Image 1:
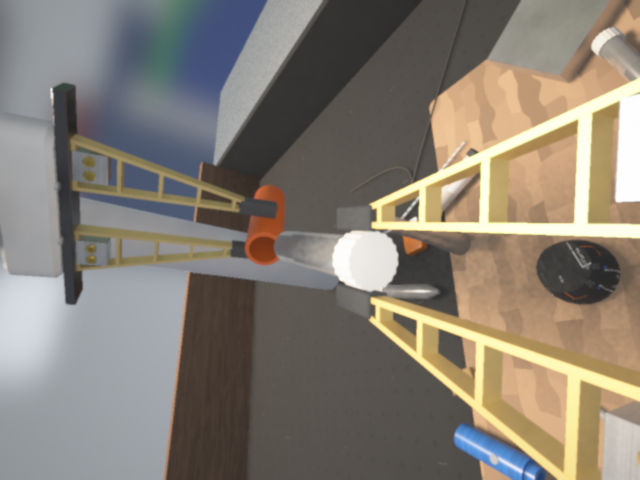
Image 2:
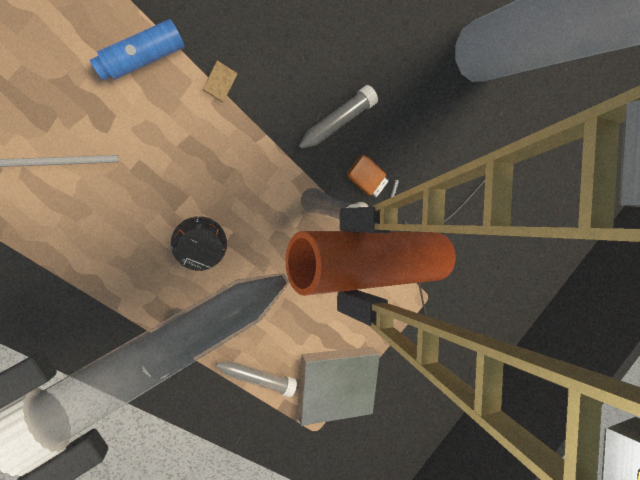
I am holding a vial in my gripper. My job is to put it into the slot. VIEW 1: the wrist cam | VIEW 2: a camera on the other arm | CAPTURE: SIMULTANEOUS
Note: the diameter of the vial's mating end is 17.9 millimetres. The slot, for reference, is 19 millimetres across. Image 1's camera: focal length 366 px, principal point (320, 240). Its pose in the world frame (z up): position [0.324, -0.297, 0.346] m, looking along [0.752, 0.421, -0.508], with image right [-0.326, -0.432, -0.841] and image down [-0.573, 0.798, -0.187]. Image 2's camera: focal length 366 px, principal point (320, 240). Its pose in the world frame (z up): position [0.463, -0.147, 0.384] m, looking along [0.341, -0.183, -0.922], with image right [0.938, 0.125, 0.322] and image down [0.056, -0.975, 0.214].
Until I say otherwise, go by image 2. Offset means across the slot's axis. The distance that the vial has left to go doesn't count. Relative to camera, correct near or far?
Near

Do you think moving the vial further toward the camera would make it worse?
No

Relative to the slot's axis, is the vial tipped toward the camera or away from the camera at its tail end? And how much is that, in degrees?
22° away

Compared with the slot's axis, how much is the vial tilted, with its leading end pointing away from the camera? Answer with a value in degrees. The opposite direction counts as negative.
-22

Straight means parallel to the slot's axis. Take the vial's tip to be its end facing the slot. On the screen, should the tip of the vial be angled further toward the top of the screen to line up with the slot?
No

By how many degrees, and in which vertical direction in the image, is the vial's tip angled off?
27° up
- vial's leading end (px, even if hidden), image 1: (279, 244)
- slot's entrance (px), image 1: (264, 249)
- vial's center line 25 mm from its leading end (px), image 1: (294, 247)
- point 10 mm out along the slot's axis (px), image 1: (263, 258)
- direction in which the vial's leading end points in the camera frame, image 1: [-0.45, -0.05, 0.89]
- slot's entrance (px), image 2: (301, 263)
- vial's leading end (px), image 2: (286, 278)
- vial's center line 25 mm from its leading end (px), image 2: (227, 312)
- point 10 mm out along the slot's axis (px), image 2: (277, 264)
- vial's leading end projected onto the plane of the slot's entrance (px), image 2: (289, 277)
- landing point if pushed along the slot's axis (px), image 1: (279, 243)

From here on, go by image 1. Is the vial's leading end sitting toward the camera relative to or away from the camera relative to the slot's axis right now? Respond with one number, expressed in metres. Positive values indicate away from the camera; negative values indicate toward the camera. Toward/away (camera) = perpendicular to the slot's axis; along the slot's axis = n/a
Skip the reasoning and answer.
-0.0052
